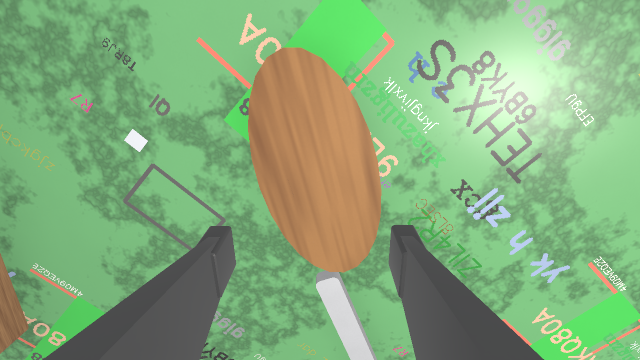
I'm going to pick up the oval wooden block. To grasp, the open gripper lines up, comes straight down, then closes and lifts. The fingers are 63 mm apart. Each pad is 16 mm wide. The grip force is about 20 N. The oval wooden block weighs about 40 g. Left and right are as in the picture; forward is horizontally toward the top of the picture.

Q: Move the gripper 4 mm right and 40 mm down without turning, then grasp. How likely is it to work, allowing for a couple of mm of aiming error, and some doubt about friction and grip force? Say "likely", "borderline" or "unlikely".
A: borderline

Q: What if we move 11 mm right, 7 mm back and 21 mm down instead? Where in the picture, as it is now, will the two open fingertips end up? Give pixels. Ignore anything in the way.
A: (270, 234) and (402, 233)

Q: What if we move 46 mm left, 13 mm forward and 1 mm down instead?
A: (116, 216) and (274, 215)

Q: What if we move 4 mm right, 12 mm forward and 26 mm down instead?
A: (255, 194) and (389, 193)

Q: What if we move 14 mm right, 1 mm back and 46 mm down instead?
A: (282, 201) and (398, 200)

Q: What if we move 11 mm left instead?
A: (208, 245) and (363, 245)

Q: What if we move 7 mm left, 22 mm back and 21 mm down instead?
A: (235, 261) and (362, 261)

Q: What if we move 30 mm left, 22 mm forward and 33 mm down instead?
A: (187, 168) and (316, 167)
